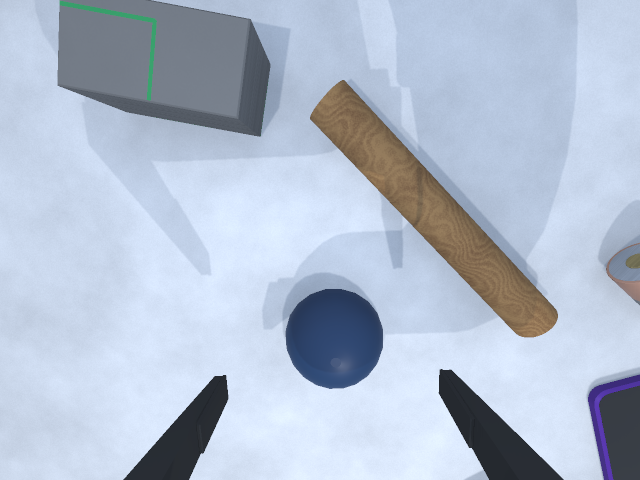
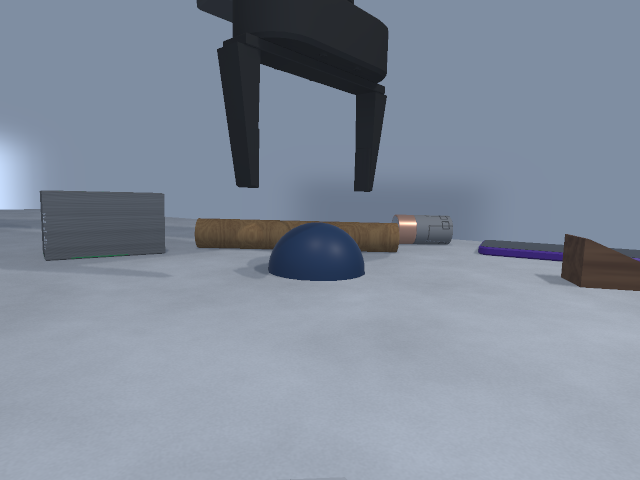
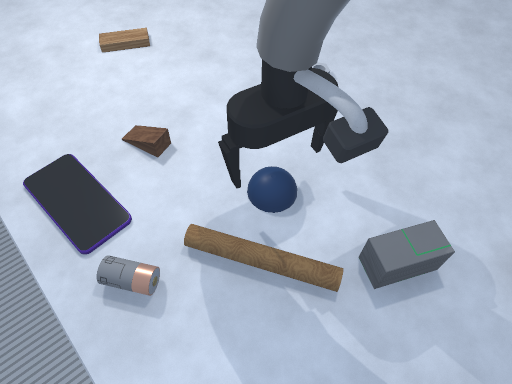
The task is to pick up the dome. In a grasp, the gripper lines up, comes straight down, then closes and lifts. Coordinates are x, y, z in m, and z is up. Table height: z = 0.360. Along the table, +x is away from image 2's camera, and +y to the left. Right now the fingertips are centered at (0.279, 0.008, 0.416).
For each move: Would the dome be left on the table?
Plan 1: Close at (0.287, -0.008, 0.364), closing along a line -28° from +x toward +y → No.
